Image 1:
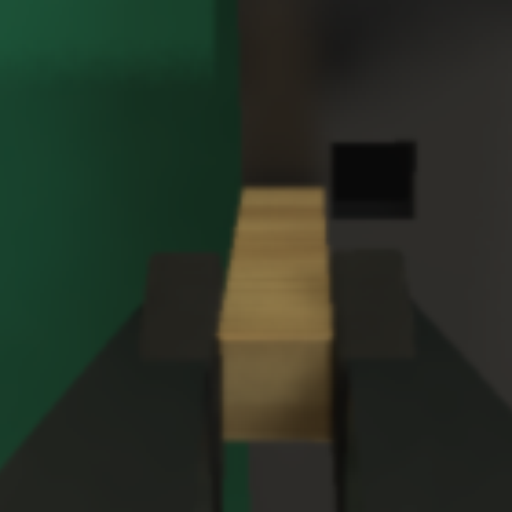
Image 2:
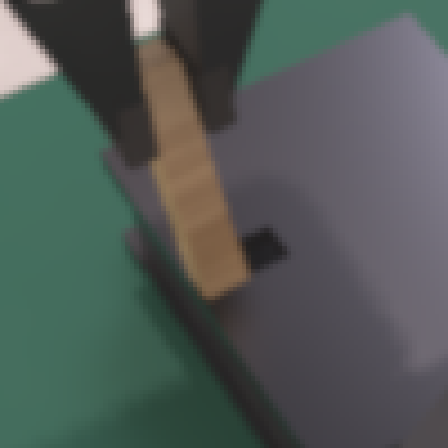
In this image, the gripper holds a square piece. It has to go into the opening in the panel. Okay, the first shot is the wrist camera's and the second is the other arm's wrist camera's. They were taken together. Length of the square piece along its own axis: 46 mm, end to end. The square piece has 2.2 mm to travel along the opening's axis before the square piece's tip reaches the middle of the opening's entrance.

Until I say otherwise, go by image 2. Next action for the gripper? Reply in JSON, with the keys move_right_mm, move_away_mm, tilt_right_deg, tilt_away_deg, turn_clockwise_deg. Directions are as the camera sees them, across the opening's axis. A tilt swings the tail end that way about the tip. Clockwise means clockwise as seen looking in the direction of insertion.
{"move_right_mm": 7.2, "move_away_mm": 6.2, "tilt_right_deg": 5, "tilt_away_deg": -10, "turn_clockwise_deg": 0}
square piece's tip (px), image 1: (283, 225)
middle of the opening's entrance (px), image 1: (373, 181)
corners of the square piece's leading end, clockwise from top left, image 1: (243, 187), (322, 187), (322, 263), (245, 263)
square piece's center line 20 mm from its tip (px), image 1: (280, 283)
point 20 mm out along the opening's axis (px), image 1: (388, 274)
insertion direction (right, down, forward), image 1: [0.03, -0.44, 0.90]
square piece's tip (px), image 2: (219, 278)
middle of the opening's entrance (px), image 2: (258, 250)
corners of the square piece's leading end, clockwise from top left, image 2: (189, 277), (230, 256), (250, 279), (208, 300)
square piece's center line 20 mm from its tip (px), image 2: (188, 185)
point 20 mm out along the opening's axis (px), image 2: (242, 170)
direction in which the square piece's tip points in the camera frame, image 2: [0.13, 0.76, 0.63]
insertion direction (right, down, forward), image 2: [0.01, 0.67, 0.74]
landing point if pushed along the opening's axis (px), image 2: (221, 286)
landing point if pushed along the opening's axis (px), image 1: (283, 216)
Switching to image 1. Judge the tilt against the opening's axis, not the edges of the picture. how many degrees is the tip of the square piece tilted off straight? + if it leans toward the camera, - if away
-11°
